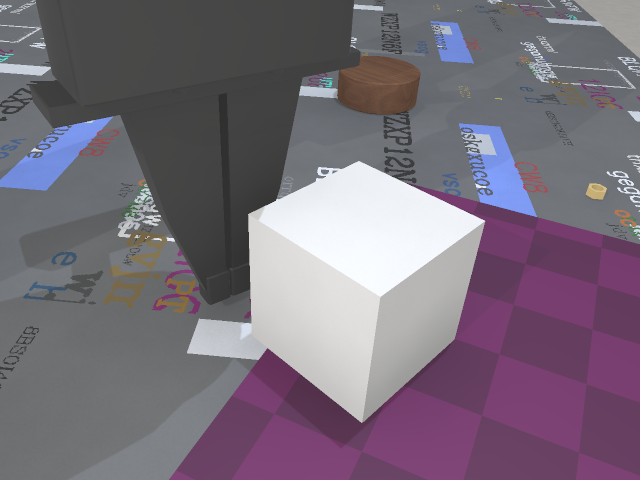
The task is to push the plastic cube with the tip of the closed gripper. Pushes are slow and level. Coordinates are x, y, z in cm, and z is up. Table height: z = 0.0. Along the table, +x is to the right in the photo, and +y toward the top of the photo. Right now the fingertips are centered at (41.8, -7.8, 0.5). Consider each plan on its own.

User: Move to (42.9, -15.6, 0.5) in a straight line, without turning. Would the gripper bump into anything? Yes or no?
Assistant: Yes

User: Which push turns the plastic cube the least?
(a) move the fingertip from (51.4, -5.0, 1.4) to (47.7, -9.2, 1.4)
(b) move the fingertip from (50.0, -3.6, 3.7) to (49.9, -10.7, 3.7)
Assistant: (a)

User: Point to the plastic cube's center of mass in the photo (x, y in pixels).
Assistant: (360, 282)

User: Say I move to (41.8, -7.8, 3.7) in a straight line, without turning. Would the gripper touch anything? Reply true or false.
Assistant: false

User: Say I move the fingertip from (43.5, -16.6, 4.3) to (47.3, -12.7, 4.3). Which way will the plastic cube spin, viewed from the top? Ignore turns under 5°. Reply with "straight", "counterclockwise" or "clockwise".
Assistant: counterclockwise

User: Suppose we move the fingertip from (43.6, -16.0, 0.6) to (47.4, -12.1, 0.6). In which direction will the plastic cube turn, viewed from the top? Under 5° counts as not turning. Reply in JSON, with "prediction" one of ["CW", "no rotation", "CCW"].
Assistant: {"prediction": "CCW"}

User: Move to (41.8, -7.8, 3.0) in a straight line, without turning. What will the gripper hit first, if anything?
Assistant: Nothing

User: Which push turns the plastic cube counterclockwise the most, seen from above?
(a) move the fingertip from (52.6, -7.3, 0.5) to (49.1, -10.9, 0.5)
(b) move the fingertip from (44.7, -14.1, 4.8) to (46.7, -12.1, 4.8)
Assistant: (b)

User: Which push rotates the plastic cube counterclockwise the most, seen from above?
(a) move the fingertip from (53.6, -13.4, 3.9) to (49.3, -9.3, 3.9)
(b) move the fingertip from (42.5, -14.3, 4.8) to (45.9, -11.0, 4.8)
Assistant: (a)
